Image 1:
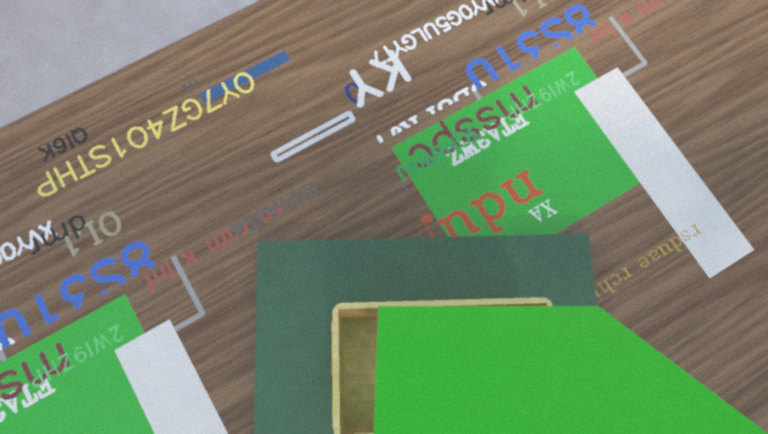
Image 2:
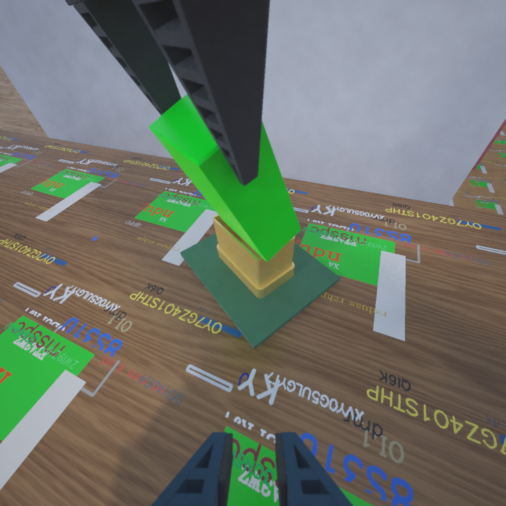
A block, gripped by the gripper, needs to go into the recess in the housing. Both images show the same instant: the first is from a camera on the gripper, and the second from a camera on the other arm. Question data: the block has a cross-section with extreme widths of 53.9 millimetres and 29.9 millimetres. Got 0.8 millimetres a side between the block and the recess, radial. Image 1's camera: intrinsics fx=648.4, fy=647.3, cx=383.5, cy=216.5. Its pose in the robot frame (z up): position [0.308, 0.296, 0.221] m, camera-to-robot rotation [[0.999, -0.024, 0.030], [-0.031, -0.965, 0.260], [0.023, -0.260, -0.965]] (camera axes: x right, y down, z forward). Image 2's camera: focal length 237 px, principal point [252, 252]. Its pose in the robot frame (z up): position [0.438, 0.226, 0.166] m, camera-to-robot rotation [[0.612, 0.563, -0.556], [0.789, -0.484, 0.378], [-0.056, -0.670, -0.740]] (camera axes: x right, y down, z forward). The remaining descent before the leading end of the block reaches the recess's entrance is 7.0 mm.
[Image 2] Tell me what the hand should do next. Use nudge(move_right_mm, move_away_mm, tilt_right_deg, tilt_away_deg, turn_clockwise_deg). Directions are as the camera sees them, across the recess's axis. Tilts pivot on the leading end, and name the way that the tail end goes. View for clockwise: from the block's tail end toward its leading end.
nudge(-5.6, 7.4, 18, 11, -2)
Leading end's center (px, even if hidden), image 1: [486, 363]
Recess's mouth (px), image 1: [446, 366]
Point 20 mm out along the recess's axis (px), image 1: [456, 363]
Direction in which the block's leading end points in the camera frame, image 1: [0.00, -0.11, 0.99]
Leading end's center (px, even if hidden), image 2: [259, 225]
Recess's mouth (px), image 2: [251, 226]
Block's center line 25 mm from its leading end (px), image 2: [245, 202]
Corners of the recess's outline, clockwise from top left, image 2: [213, 217], [246, 201], [293, 236], [258, 258]
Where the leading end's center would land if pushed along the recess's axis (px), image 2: [259, 232]
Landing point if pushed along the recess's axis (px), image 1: [481, 364]

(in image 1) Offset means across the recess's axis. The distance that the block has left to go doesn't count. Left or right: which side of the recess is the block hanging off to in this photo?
right
